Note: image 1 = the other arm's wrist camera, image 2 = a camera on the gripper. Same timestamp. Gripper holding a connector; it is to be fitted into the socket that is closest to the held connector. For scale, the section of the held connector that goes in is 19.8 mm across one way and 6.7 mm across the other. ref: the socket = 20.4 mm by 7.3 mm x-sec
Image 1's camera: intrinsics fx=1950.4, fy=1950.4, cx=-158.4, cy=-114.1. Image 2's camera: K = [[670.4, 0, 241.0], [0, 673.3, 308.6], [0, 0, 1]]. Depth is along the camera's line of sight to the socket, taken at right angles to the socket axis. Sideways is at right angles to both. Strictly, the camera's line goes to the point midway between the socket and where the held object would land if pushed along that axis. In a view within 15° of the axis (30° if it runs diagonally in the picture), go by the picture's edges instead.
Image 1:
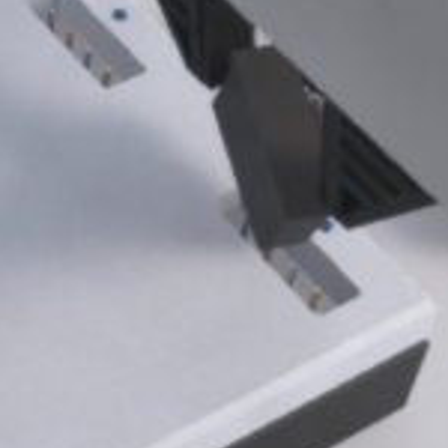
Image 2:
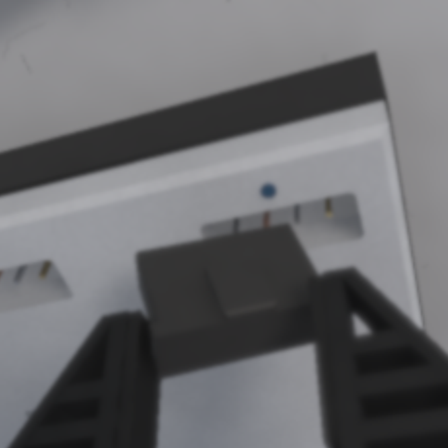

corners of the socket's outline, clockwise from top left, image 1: [208, 199], [253, 178], [364, 293], [318, 317]
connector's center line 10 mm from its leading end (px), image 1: [279, 141]
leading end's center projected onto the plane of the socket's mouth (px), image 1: [251, 194]
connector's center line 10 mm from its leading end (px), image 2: [238, 311]
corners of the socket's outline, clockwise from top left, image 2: [198, 225], [355, 190], [365, 238], [215, 268]

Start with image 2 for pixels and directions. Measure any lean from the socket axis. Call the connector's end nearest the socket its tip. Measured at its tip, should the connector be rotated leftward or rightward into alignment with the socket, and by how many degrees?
Rightward, 21°

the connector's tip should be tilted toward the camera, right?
no
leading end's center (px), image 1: [258, 170]
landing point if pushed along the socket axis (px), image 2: [217, 234]
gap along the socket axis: 5 mm
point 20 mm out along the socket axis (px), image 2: [280, 341]

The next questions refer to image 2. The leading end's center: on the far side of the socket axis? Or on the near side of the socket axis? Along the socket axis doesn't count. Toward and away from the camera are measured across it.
far side

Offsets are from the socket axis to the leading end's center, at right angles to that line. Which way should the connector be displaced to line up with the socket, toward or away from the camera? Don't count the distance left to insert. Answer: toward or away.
toward

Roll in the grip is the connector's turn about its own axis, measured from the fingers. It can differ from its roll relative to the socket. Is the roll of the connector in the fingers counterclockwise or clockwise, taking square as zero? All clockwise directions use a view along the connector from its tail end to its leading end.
clockwise
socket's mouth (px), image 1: [284, 245]

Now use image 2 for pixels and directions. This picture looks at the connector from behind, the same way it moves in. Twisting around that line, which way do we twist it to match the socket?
Counterclockwise.
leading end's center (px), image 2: [214, 255]
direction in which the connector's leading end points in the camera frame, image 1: [-0.05, 0.47, 0.88]
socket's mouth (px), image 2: [281, 231]

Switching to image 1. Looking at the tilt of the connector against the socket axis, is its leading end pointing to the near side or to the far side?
far side

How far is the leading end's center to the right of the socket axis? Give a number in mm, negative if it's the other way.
-5

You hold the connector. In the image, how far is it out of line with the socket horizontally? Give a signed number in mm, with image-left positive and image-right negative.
+5 mm
